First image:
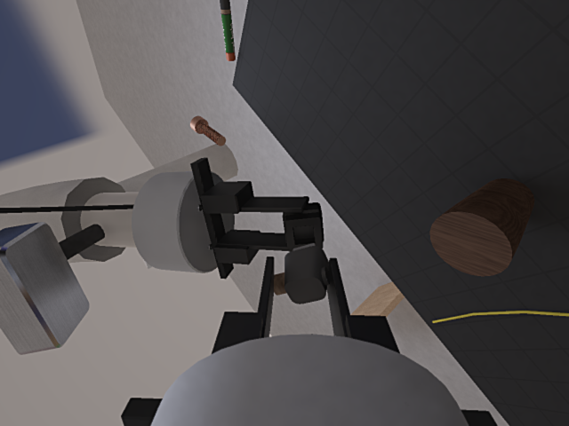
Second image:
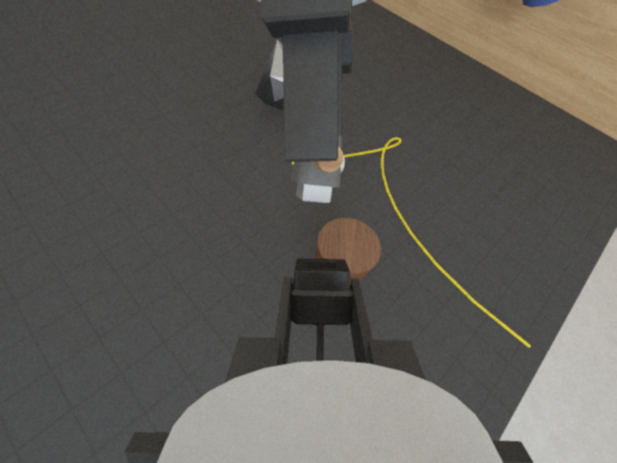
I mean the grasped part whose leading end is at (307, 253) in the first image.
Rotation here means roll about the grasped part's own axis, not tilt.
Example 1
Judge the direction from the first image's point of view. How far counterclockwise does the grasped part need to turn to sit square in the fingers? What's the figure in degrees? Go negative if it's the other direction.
-24
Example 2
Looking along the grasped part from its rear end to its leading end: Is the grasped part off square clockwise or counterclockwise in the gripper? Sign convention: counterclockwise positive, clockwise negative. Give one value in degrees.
24
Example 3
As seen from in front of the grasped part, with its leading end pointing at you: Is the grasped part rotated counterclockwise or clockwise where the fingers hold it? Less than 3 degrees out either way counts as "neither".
clockwise
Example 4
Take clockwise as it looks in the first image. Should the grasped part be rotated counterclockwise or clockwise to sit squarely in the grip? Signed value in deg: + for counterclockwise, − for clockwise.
-24
